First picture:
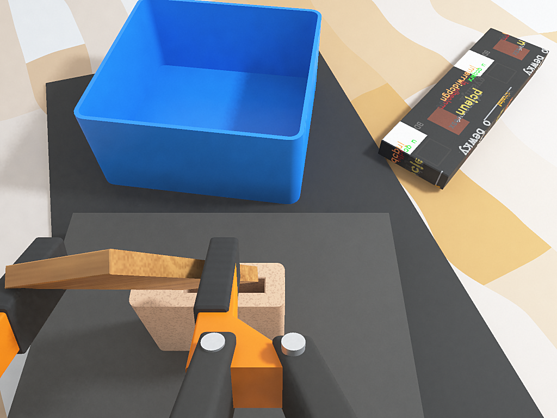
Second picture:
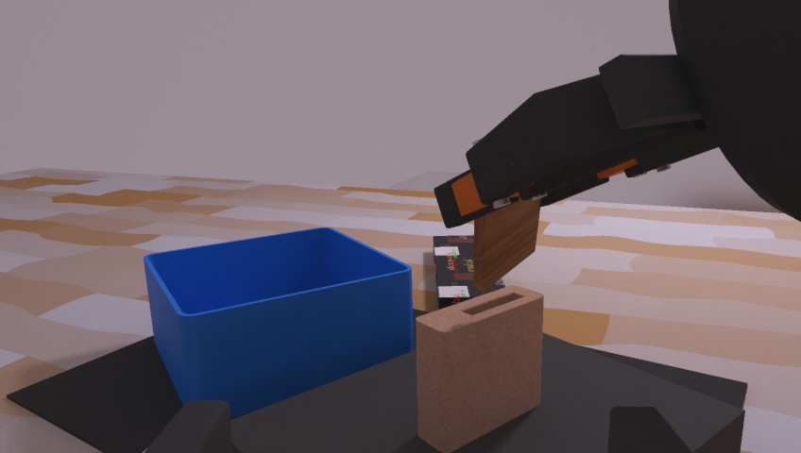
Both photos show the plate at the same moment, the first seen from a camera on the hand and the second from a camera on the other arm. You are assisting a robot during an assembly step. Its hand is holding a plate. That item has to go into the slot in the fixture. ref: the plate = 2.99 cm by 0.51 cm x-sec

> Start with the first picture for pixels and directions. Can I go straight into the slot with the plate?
Not yet. Swing the plate's rear end 28.7° right and 18.0° away from the camera, pivoting on its bottom. Move the plate 1.2 mm right and 5.4 mm away from the camera. Then slide it straight in.
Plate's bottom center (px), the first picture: (219, 278)
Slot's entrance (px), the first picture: (224, 285)
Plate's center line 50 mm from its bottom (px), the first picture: (115, 273)
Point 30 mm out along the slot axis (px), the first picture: (215, 244)
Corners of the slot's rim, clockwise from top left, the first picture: (184, 277), (264, 277), (264, 292), (182, 292)
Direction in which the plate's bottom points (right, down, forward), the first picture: [0.39, 0.16, 0.91]
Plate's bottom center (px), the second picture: (504, 268)
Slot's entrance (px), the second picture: (493, 303)
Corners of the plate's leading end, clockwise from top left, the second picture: (473, 285), (525, 244), (534, 251), (482, 292)
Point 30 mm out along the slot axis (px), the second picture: (494, 232)
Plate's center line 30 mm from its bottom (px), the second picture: (508, 216)
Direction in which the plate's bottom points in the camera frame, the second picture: [0.08, 0.68, 0.73]
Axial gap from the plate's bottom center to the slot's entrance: 16.4 mm
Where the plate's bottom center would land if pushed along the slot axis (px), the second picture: (504, 306)
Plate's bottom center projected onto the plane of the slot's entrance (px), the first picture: (223, 298)

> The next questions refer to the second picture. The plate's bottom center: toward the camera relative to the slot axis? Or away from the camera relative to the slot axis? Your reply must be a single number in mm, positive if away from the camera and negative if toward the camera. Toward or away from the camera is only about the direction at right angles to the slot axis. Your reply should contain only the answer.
-3.5

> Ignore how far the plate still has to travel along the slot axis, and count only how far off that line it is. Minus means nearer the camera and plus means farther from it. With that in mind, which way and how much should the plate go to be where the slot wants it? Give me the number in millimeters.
+3.5 mm
